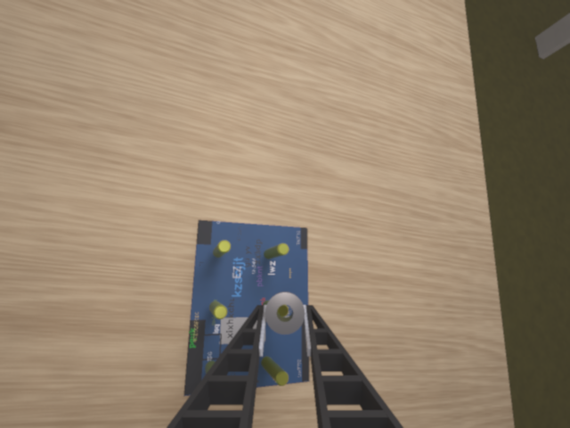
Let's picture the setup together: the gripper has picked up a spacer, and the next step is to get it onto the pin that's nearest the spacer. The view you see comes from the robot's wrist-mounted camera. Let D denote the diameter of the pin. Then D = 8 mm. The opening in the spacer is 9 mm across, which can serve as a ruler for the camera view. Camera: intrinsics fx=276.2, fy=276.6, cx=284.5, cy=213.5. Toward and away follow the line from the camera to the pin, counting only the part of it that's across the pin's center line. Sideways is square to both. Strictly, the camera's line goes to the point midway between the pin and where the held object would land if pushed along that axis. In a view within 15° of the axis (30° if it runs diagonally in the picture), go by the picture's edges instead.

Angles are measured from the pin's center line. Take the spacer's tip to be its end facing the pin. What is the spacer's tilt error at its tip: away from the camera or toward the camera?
The tip is off by 18° away from the camera.
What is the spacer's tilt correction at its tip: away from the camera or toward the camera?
The tip needs 18° toward the camera.
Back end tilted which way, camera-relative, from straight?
Toward the camera.
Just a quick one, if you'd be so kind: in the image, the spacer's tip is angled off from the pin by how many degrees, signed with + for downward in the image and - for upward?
-5°
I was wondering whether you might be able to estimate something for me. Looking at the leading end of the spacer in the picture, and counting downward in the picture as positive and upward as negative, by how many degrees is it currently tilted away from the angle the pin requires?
-5°
